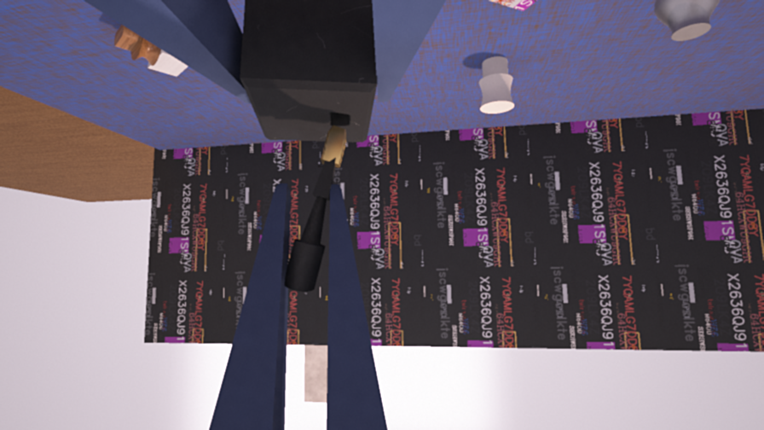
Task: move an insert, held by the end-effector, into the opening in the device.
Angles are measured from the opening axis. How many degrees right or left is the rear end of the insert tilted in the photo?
14° left.

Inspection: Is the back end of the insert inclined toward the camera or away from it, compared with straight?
The back end is inclined 10° away from the camera.

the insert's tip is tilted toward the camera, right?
yes

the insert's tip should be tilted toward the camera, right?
no
